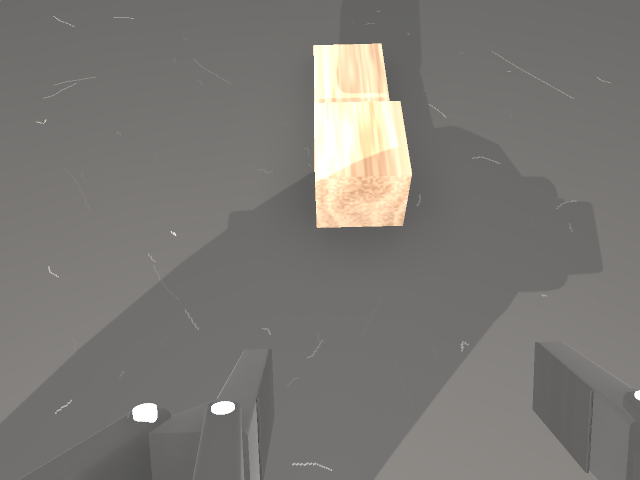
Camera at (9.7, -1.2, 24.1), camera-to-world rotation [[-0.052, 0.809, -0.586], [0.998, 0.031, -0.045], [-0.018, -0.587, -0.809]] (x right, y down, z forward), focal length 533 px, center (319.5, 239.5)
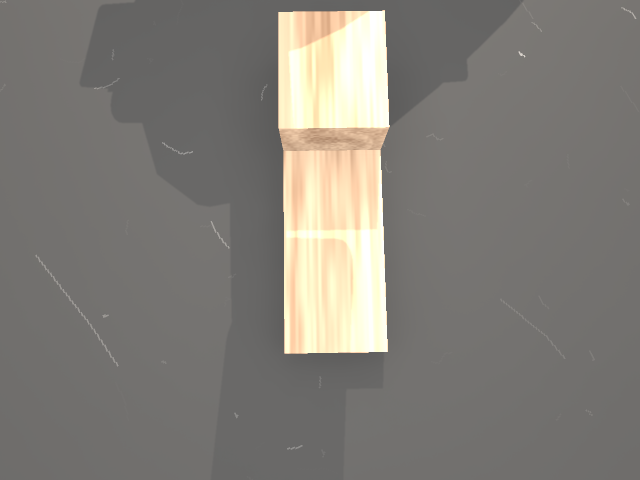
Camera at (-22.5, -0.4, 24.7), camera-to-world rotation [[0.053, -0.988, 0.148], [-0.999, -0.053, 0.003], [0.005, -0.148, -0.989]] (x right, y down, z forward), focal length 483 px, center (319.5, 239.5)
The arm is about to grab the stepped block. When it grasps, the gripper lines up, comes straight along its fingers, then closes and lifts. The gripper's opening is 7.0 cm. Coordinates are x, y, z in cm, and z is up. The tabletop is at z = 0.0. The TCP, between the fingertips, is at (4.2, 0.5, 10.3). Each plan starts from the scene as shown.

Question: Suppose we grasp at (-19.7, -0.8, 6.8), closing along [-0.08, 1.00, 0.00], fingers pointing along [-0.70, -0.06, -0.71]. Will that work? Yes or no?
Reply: No

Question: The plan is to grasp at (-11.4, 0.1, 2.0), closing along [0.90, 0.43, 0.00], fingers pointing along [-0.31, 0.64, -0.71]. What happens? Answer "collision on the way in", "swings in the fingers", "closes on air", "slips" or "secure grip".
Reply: collision on the way in

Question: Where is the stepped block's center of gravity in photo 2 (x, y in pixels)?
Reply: (332, 145)

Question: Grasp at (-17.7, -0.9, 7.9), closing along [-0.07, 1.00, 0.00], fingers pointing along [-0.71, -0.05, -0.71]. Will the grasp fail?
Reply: Yes

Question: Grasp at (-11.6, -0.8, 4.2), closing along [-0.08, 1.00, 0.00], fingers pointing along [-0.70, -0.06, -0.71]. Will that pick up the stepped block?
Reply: Yes.

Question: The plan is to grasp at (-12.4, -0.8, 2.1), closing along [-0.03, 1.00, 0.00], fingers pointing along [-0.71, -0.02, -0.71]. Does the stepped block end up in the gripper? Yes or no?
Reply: Yes

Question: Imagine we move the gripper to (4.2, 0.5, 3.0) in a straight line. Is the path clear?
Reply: Yes.

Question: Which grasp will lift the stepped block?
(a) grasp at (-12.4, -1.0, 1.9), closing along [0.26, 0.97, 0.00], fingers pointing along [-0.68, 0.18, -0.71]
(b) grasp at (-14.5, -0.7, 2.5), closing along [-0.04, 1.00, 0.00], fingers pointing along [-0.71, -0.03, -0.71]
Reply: (b)

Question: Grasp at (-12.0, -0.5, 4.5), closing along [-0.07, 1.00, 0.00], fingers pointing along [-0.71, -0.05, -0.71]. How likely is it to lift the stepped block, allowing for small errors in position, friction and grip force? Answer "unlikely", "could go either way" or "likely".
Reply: likely

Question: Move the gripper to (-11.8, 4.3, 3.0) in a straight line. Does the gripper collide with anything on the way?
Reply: Yes.

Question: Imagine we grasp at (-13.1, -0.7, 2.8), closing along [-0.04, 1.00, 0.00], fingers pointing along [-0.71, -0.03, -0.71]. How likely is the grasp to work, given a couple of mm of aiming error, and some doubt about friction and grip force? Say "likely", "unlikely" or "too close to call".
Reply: likely

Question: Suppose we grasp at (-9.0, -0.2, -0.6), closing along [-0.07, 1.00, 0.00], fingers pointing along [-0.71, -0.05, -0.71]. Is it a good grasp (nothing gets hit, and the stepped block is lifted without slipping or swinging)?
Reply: No

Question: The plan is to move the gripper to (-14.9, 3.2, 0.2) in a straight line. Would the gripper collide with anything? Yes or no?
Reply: Yes

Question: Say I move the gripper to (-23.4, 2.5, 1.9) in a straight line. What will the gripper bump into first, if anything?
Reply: The stepped block
